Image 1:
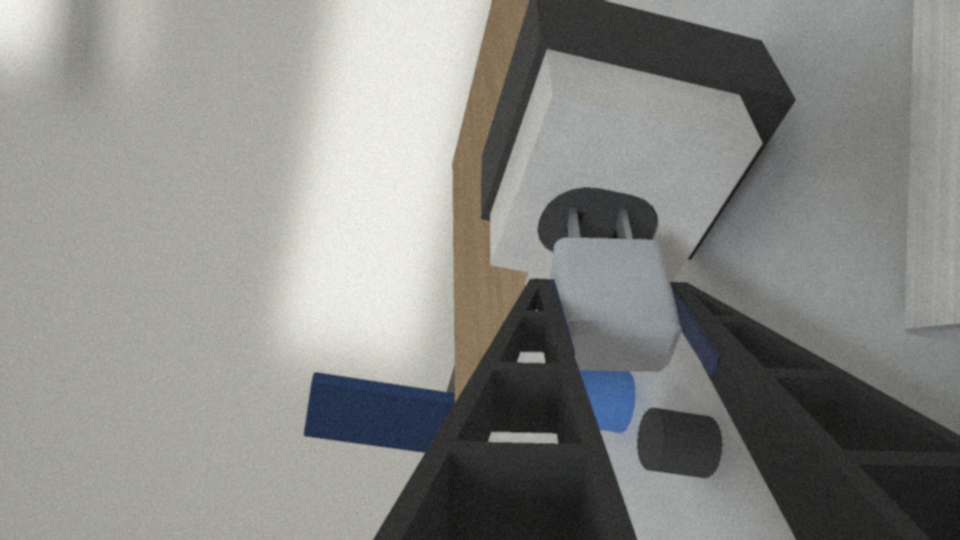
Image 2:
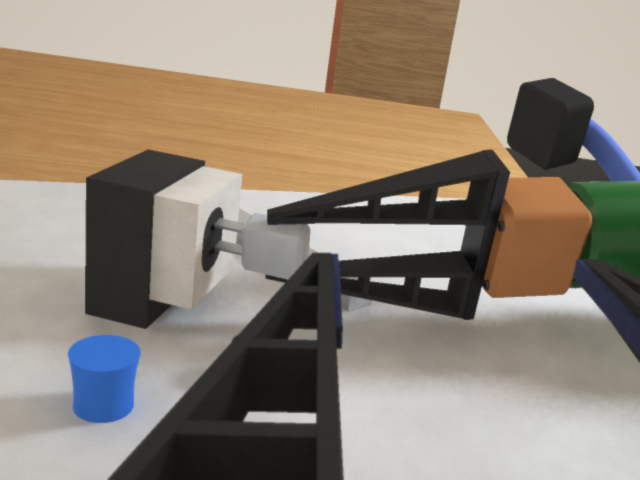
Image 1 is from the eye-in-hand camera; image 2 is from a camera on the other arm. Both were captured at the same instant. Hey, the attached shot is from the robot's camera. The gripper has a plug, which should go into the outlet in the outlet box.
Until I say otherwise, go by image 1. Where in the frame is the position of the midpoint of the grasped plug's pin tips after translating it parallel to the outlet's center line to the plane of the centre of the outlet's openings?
[596, 216]

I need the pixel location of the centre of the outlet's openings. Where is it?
[597, 227]

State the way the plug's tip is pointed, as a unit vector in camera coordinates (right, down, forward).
[0.01, -0.71, 0.70]

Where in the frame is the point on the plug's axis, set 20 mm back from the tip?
[605, 271]

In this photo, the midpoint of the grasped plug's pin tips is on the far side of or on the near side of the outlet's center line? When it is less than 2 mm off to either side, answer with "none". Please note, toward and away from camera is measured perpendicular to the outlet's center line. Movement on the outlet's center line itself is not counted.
Near side

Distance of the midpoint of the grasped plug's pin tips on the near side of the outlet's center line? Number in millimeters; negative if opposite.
+4.1

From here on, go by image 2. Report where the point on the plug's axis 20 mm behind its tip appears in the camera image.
[256, 242]

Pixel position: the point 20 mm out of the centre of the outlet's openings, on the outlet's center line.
[252, 248]

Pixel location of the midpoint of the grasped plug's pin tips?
[216, 233]

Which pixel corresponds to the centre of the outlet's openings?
[212, 239]

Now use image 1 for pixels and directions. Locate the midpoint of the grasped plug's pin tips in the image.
[596, 216]

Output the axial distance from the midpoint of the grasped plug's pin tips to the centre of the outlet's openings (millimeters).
0.1

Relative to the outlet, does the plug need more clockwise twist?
Yes.

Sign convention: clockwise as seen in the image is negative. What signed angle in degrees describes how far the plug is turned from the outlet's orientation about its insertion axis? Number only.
12

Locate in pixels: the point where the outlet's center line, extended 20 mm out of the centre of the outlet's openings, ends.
[606, 283]

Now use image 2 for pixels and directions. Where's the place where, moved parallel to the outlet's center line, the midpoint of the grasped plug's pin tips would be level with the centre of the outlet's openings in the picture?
[216, 233]

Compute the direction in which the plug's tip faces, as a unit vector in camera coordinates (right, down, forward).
[-0.96, -0.21, 0.18]

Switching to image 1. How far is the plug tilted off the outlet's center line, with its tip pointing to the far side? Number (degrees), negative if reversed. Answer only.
0
